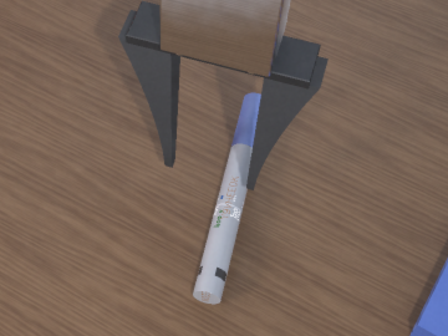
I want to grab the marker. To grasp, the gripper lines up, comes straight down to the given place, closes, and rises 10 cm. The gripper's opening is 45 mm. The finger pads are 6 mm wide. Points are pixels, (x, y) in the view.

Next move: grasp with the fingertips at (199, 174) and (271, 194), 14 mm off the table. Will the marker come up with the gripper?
No
